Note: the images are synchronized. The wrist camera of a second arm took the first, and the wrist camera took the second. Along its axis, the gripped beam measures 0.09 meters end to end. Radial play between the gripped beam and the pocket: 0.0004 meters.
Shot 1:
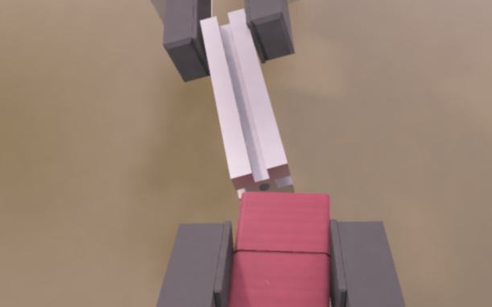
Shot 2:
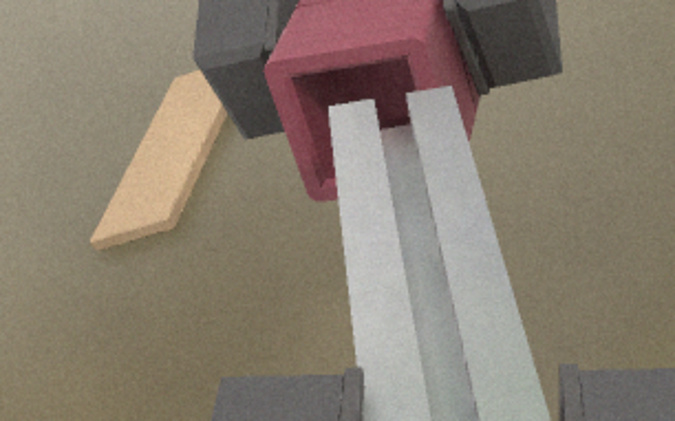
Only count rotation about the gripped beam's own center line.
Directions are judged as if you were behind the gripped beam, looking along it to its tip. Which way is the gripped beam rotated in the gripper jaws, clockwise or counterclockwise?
counterclockwise
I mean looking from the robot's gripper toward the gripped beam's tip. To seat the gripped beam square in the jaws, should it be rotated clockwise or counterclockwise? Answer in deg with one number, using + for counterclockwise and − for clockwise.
-6
